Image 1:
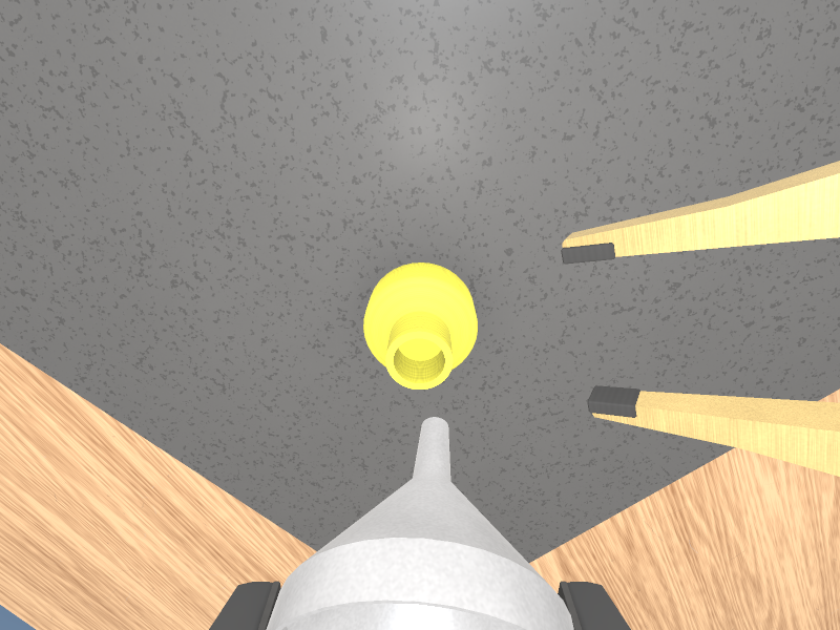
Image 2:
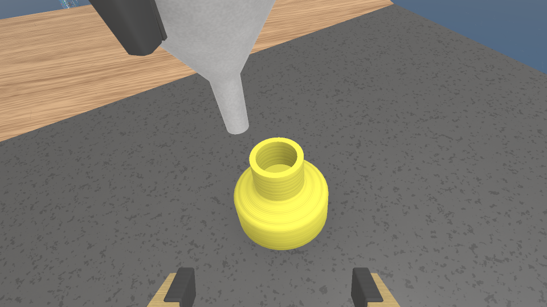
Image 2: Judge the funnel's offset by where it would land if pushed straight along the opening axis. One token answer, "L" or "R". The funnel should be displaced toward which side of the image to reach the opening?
R
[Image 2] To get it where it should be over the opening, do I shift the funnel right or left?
right
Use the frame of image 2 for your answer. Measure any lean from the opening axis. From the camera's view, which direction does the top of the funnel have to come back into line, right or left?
Right
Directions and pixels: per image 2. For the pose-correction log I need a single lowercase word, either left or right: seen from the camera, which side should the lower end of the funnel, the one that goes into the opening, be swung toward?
left
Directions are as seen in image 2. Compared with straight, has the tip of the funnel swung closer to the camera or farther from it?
closer
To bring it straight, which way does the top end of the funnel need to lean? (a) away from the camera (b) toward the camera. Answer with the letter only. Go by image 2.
b
